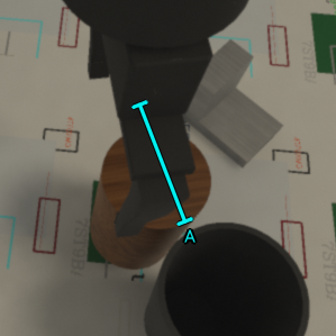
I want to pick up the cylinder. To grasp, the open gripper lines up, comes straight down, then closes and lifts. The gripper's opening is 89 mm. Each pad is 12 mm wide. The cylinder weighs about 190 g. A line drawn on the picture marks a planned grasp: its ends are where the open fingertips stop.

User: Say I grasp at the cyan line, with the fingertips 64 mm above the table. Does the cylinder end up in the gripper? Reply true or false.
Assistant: false
